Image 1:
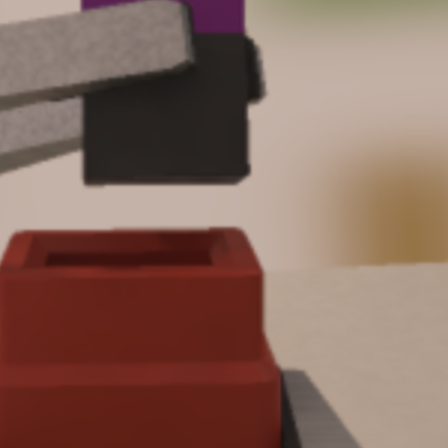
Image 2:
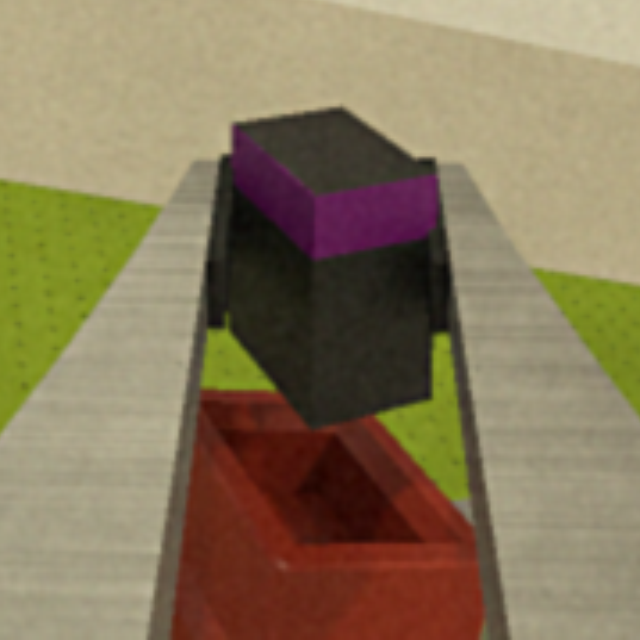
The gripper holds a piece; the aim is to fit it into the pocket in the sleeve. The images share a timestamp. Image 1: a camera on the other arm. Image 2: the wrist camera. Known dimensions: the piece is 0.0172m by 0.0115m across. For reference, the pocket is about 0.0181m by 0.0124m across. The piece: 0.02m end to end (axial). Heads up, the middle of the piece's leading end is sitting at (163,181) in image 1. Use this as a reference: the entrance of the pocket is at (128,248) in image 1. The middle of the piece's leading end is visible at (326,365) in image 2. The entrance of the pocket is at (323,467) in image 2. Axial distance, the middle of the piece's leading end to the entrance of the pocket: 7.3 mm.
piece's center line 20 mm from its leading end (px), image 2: (329,151)
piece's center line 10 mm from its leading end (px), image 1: (161,88)
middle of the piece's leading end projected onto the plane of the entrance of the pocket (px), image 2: (306,443)
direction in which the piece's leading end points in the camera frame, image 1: [0.01, 0.98, -0.20]
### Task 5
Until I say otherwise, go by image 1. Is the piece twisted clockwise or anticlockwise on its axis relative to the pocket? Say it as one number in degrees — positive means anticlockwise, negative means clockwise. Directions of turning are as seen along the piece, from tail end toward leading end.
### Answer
1
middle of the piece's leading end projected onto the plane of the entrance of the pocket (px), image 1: (164,248)
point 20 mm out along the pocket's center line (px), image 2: (378,247)
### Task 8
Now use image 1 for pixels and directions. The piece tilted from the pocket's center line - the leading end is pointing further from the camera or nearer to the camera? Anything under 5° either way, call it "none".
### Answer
nearer
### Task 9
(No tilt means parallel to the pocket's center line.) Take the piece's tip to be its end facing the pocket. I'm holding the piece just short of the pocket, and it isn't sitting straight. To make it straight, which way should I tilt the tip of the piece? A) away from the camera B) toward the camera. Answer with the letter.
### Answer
A
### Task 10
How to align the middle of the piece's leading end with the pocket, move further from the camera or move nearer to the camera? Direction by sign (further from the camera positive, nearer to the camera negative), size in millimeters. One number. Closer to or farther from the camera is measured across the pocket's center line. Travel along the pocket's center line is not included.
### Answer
0
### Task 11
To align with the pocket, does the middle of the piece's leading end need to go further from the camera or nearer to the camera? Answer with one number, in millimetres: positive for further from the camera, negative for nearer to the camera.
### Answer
0
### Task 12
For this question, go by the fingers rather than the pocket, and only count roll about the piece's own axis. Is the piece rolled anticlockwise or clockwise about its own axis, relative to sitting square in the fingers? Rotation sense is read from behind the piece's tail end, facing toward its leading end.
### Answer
anticlockwise
